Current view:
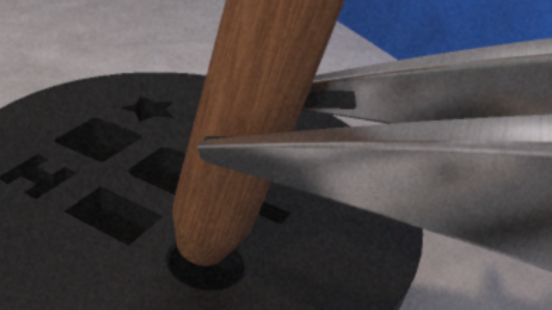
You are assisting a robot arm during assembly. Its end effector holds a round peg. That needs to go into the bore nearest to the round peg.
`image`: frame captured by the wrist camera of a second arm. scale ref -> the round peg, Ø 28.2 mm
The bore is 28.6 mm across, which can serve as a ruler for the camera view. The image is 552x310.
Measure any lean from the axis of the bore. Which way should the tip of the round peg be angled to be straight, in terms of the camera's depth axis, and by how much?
Toward the camera, 9°
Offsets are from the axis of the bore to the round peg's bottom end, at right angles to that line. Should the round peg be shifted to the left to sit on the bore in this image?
No
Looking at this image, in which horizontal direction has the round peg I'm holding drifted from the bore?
To the left.
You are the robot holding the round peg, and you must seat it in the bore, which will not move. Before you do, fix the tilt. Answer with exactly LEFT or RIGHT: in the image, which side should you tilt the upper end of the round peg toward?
LEFT
